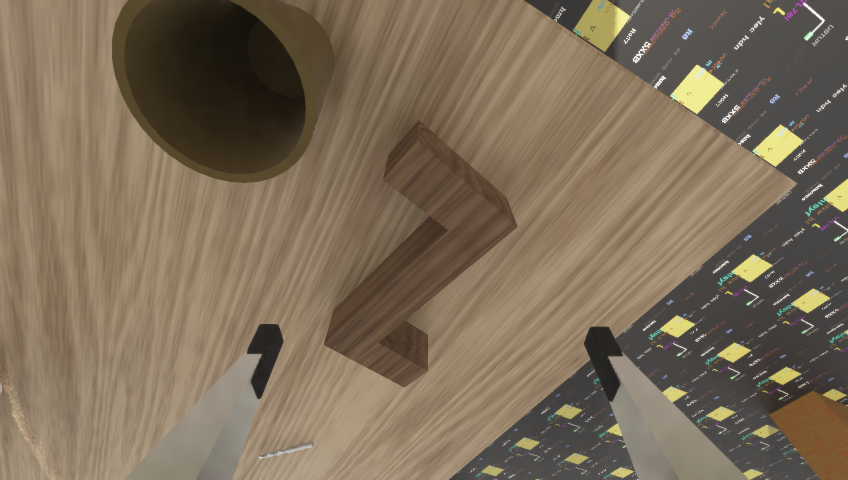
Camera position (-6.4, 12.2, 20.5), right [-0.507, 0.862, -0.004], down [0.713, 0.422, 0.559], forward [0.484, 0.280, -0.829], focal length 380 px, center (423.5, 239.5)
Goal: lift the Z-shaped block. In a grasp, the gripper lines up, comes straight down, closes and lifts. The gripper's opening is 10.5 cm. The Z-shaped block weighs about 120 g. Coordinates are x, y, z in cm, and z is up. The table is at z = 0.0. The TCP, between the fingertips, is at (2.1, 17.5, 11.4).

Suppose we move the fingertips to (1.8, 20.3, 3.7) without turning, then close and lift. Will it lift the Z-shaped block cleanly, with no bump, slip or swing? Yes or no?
No

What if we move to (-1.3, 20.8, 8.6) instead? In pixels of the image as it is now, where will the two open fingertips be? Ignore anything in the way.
(415, 255) and (686, 257)

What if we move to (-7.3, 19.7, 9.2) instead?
(484, 109) and (845, 111)
